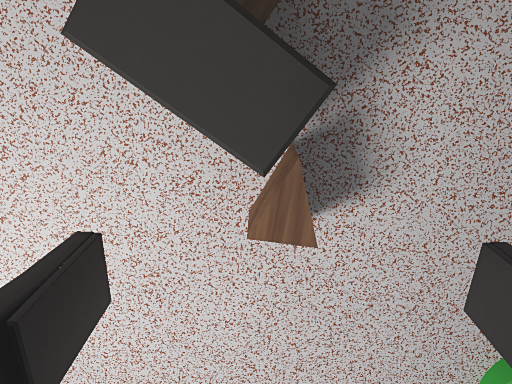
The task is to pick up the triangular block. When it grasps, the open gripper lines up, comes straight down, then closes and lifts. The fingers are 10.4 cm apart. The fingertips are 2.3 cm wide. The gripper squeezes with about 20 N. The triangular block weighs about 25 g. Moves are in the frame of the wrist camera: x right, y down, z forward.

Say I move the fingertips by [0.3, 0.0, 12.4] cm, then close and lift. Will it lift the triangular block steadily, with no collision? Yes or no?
Yes

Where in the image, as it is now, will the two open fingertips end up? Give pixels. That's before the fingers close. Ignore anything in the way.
[195, 225] and [356, 229]
